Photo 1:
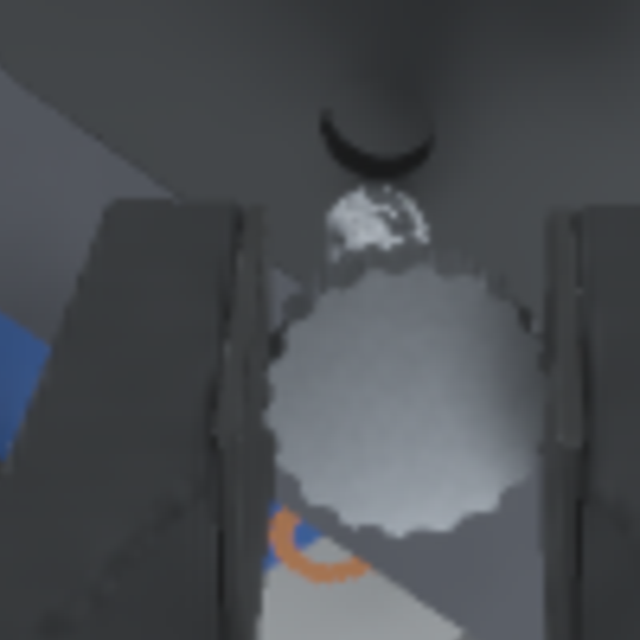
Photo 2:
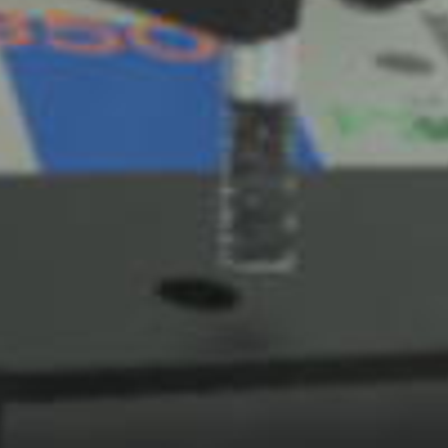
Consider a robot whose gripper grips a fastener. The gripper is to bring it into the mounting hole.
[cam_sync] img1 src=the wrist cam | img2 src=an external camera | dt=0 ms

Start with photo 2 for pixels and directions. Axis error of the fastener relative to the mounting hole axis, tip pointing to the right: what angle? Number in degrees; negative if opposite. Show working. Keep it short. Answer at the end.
Tip at (257, 265)
10 mm back along its center line: (258, 137)
If it were straight, that would be at (270, 146)
The difference has a component of 12.6 px to the left
At about 13.03 px/mm, that's 12.6 / 13.03 = 1.0 mm
Its rear end leans asin(1.0 / 10) = 6° that way, so its tip points to the right
Answer: 6

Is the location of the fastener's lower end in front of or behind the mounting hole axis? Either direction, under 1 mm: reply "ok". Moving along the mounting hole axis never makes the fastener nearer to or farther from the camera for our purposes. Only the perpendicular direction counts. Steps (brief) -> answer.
Photo 2: tip at (257, 265), mounting hole at (198, 293)
Photo 1: tip at (374, 233), mounting hole at (378, 130)
Let g be the gap along the axis, d the offset away from photo 2's camera, and s the offset to the right in photo 2
s ≈ 4.4 mm
In photo 2 it looks 2.8 mm out along the axis: 0.92 g + 0.38 d = 2.8
In photo 1 it looks 1.3 mm across the axis (right is positive): 0.77 d + 0.64 s = 1.3
Solving: g = 3.9 mm, d = -2.0 mm
Answer: In front

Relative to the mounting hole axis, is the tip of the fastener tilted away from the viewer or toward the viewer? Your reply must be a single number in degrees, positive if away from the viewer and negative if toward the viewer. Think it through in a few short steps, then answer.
If it were straight, the fastener would be seen about 68° from end-on
It's seen about 83° from end-on
Its rear end leans 83 - 68 = 15° away from the viewer, so its tip points toward the viewer
Answer: -15

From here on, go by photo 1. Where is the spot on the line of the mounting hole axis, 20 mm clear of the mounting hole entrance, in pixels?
(334, 307)

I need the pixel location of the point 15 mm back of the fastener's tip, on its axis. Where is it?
(392, 322)

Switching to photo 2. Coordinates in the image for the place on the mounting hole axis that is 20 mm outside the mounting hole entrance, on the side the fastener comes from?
(223, 54)

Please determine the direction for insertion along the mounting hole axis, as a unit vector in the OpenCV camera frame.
[-0.19, 0.85, 0.49]

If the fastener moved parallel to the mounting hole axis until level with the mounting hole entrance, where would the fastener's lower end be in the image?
(251, 310)

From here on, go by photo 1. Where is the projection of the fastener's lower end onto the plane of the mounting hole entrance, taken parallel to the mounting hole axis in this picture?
(382, 201)

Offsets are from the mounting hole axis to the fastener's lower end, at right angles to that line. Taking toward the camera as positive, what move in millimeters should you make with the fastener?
4.6 mm

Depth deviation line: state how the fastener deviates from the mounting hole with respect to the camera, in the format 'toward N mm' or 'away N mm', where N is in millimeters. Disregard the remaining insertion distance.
away 4.6 mm
